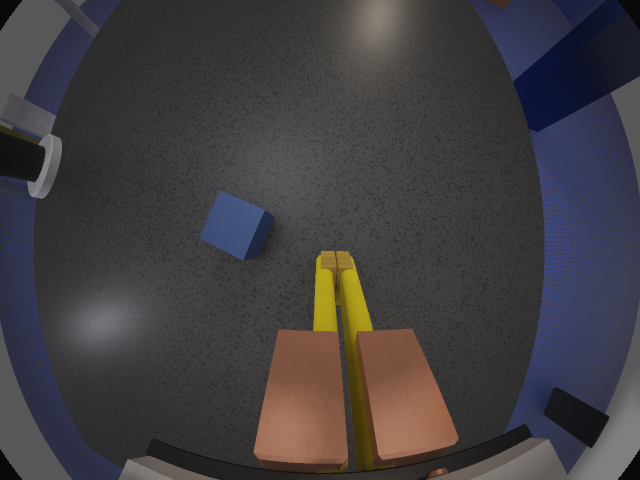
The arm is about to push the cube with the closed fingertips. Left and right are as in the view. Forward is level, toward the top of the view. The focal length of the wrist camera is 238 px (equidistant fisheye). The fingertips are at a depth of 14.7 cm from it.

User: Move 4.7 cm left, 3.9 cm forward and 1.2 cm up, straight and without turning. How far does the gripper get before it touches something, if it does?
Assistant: About 4.0 cm
